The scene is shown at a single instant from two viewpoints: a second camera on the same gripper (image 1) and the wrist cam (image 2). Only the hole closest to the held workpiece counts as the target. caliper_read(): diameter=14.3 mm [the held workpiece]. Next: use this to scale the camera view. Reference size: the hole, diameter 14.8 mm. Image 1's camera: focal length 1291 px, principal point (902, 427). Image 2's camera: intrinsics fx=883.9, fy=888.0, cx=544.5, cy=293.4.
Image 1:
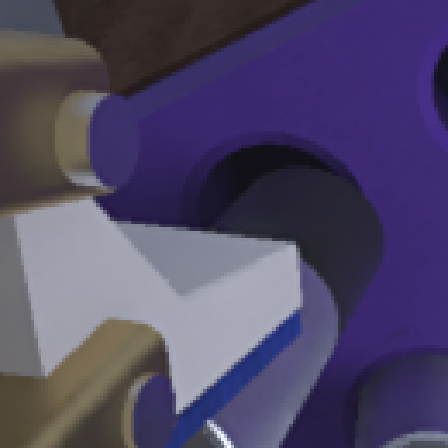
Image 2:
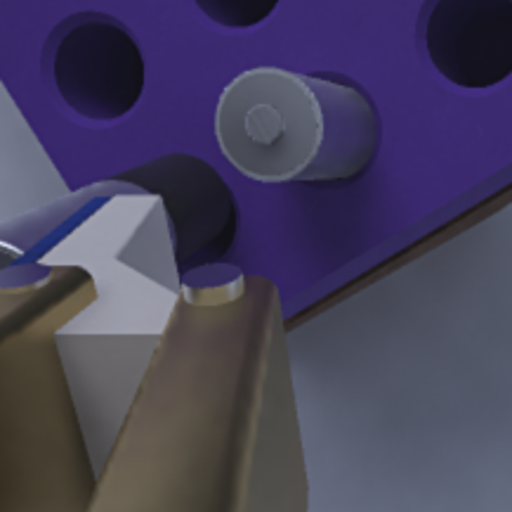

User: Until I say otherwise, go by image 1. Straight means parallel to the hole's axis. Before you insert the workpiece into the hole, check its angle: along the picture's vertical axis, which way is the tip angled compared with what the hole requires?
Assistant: Up
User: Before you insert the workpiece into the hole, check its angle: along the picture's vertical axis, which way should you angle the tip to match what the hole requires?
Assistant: Down
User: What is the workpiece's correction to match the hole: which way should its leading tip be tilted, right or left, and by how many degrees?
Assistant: Left, 11 degrees
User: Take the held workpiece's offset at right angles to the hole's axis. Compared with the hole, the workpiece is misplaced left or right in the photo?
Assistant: Right
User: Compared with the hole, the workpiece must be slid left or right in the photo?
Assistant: Left
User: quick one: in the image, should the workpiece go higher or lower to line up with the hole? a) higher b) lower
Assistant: a
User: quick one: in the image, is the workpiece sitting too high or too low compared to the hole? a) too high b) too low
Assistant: b
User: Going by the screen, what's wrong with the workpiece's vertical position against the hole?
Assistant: It's low
